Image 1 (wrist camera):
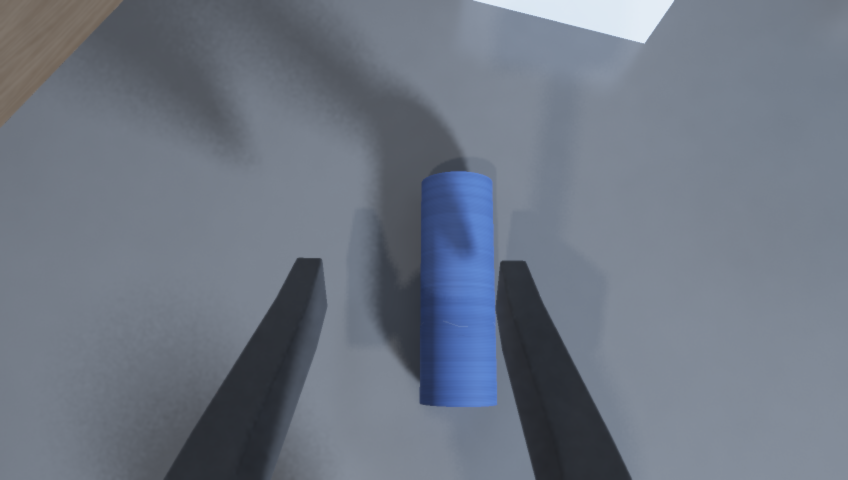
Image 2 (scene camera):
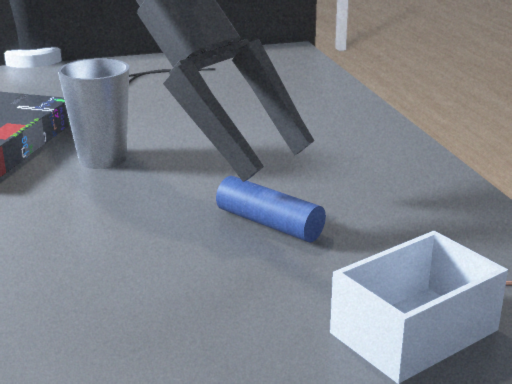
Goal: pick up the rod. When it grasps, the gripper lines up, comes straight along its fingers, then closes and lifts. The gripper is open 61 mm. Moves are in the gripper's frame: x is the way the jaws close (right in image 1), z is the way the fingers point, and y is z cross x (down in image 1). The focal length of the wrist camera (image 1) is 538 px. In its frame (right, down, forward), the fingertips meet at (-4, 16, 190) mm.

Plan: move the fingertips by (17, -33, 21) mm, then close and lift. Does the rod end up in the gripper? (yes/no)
no
